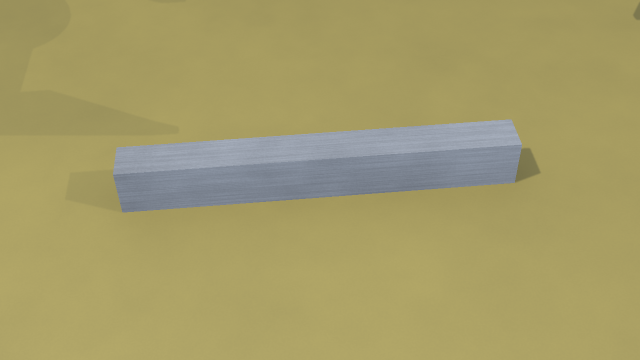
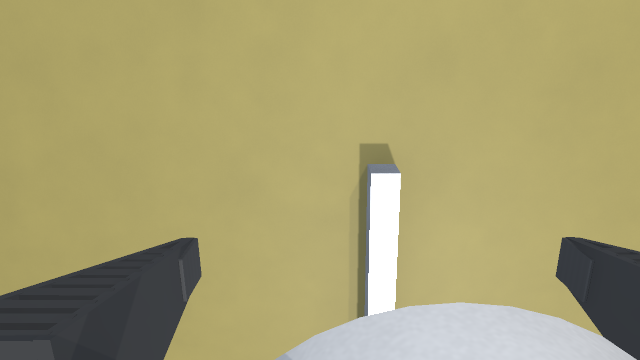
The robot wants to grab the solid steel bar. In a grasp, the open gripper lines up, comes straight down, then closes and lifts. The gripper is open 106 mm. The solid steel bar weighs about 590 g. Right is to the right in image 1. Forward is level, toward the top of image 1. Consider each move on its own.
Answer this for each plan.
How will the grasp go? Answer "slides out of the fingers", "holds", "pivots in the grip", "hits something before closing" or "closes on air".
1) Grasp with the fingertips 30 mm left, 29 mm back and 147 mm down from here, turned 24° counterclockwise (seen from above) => pivots in the grip
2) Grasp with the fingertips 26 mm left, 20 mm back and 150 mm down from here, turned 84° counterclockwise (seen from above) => hits something before closing
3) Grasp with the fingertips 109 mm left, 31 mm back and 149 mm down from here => holds
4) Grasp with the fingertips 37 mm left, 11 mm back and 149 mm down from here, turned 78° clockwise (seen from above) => hits something before closing
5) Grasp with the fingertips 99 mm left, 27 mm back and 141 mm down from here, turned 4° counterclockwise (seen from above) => holds
